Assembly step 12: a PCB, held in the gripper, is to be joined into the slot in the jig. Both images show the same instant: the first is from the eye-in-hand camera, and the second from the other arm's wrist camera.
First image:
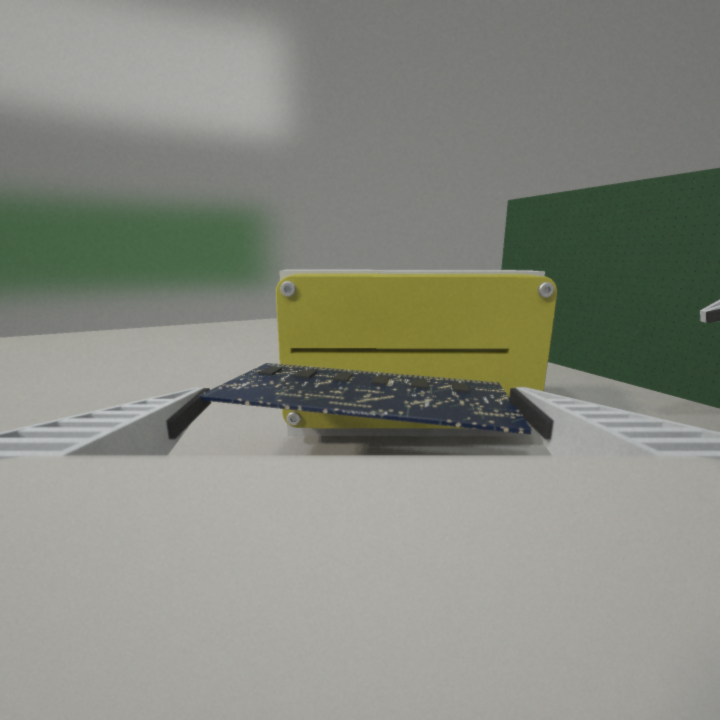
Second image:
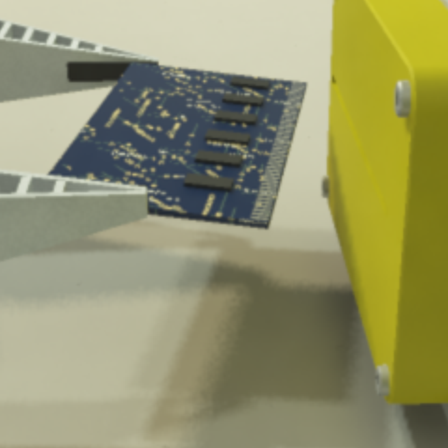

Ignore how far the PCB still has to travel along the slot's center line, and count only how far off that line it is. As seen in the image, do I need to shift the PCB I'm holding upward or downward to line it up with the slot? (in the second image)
upward
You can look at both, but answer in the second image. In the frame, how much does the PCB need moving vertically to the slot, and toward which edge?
2 mm, toward the top edge
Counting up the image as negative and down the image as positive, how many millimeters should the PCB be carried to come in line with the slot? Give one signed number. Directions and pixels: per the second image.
-2 mm
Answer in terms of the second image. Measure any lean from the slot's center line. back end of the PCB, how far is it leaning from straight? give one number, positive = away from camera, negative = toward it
+8°
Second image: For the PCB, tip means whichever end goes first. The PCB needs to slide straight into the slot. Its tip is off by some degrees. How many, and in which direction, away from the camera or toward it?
8 degrees, toward the camera.
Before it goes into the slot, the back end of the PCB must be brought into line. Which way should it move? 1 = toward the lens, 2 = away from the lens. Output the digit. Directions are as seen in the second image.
1
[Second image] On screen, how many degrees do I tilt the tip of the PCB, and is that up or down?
7°, up
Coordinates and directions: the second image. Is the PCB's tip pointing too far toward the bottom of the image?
Yes
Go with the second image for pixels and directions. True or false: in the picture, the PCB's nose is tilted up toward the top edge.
False
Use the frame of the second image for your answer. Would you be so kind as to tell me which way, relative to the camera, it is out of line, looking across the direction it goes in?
Away from the camera
